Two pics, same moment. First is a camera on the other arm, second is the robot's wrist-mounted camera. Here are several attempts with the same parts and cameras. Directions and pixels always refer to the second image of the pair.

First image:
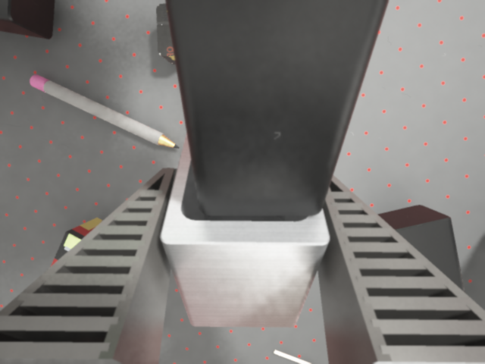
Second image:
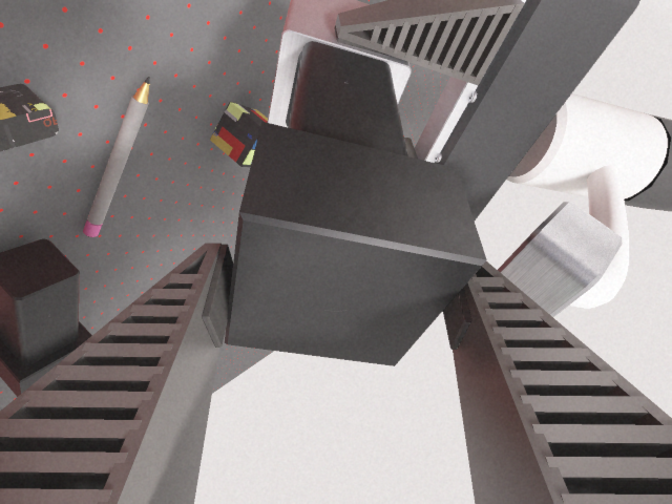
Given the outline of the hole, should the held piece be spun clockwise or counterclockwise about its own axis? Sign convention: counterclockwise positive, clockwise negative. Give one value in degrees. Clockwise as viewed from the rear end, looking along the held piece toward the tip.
-1

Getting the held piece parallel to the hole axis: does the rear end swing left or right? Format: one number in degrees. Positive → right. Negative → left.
0

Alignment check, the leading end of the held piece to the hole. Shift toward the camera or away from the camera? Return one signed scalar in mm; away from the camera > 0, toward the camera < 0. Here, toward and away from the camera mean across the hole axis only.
4.1
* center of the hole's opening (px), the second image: [335, 102]
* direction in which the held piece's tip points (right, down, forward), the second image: [0.01, -0.75, 0.66]

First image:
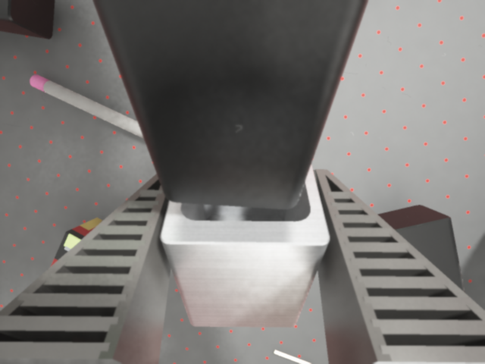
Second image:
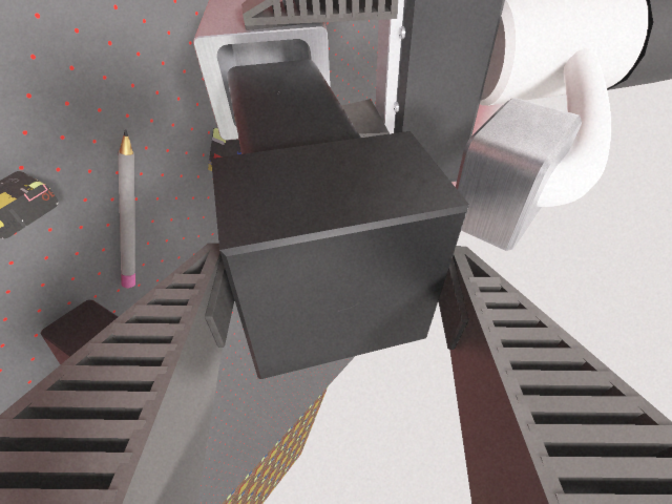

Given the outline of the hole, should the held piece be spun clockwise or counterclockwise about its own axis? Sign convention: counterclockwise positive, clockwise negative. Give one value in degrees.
3

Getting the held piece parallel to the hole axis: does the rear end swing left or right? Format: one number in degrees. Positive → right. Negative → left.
-9

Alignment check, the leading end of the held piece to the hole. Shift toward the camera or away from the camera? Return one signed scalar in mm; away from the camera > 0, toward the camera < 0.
-3.0
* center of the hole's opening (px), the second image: [269, 88]
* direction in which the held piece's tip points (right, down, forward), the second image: [-0.26, -0.69, 0.67]
